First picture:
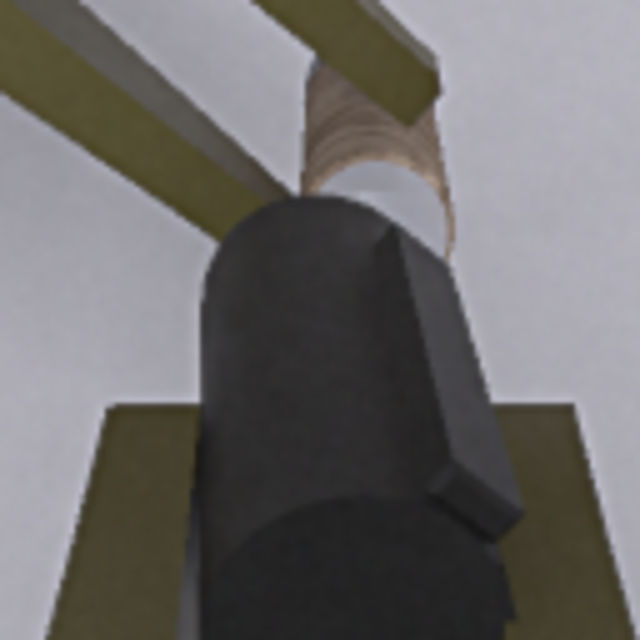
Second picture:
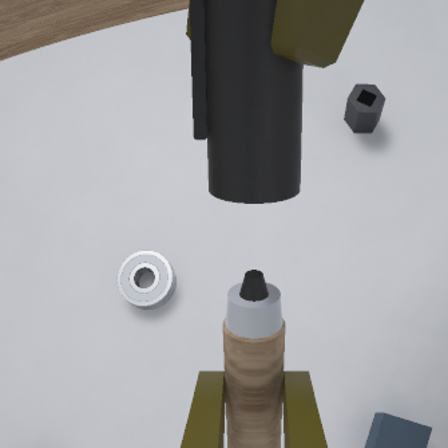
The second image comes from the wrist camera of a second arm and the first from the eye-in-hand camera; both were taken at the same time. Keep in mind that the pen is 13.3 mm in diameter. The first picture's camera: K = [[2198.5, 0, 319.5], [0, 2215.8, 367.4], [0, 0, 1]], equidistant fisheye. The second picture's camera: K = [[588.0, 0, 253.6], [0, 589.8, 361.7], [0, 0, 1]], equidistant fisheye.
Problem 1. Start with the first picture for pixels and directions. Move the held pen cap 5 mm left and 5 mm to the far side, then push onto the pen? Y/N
No. That move goes the wrong way. Tilt the held pen cap's tail end 3° left and 3° to the near side, pivoting on its leading end. Shift the held pen cap 5 mm right and 5 mm to the far side. Then guide it straight on.
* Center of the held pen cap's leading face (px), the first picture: (315, 302)
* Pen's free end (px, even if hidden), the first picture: (379, 272)
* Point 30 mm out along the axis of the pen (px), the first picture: (386, 392)
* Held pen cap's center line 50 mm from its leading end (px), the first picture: (355, 616)
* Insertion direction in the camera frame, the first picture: [0.01, -0.34, 0.94]
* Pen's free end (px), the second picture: (254, 274)
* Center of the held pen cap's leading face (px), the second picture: (254, 190)
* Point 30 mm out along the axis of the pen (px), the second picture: (254, 142)
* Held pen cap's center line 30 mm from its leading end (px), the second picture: (254, 34)
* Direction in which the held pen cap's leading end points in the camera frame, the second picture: [0.00, 0.84, 0.55]
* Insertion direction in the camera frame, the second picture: [0.00, 0.80, 0.60]
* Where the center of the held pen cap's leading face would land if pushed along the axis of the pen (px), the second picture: (254, 289)
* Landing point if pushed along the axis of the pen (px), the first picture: (318, 222)
